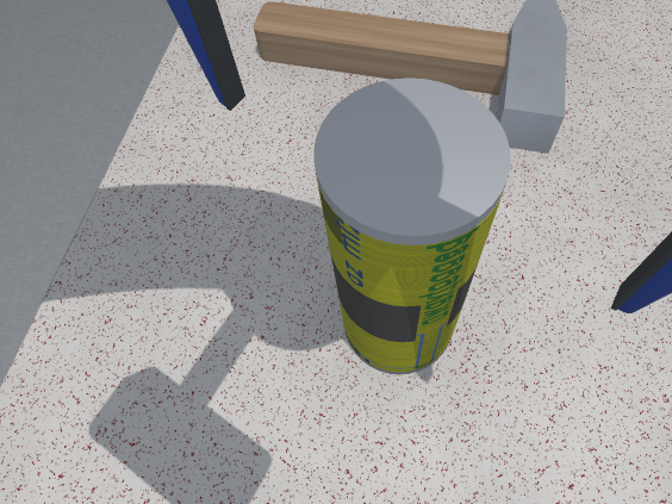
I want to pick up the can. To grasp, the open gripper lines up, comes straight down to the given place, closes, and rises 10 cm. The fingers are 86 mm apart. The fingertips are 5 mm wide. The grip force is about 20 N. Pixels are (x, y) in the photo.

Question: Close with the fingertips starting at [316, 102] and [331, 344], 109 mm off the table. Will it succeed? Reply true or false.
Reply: false
